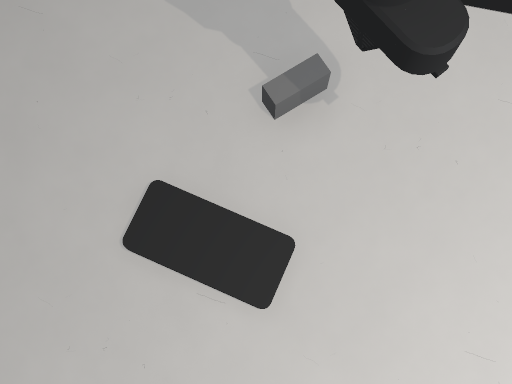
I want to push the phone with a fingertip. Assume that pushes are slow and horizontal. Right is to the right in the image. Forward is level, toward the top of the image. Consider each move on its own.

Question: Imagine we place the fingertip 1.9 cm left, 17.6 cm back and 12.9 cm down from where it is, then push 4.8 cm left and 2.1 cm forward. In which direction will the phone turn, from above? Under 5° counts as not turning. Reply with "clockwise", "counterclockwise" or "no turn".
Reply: no turn

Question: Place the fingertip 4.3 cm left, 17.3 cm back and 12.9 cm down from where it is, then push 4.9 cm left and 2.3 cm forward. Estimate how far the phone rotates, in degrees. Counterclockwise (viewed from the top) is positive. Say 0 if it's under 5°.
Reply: 0

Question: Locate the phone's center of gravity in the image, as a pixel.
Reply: (209, 243)

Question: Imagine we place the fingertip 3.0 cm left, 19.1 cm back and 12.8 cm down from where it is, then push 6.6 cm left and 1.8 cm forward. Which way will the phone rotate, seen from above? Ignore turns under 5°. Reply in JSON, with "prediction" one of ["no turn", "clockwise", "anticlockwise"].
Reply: {"prediction": "clockwise"}

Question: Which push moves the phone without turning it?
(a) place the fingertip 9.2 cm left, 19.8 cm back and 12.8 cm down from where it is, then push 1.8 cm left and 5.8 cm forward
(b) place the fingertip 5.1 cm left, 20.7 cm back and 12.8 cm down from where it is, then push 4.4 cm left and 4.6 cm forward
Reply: (b)
